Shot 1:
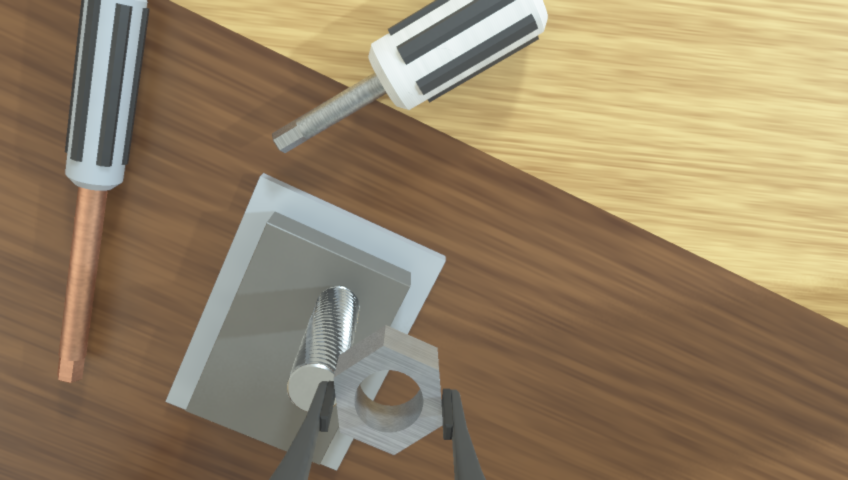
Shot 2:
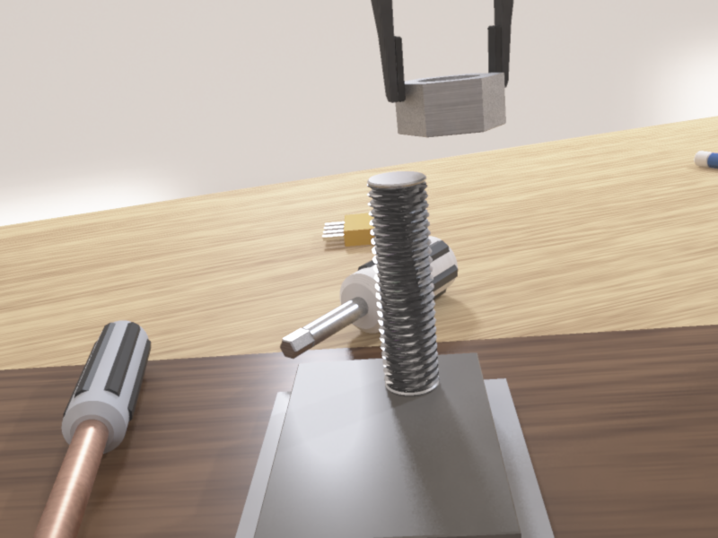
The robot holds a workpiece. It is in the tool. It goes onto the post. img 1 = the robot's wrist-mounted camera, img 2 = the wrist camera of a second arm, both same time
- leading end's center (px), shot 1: [390, 376]
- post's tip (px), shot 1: [314, 389]
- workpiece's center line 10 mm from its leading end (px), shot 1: [389, 394]
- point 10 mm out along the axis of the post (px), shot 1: [309, 408]
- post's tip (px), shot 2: [396, 177]
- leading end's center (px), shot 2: [451, 129]
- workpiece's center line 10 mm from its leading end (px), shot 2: [449, 91]
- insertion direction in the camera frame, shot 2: [0.09, 0.94, 0.33]
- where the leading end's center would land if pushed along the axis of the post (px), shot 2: [453, 159]
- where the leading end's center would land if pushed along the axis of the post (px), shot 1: [392, 361]
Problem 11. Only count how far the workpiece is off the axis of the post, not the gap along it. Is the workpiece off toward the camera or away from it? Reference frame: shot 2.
away
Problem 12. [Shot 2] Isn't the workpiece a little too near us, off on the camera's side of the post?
No
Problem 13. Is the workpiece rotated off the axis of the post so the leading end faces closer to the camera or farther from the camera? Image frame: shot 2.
closer
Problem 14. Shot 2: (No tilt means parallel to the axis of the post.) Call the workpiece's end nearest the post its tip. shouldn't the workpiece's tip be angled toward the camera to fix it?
no
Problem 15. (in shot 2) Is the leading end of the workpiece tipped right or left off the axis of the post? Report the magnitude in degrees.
0.8 degrees right
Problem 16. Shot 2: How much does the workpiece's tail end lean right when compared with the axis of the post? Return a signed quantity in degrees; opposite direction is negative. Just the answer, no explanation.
-0.8
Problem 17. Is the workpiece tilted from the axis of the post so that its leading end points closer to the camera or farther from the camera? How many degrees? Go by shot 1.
2.4 degrees farther
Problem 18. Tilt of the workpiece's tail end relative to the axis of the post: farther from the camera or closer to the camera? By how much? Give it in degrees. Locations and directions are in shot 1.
2.4 degrees closer
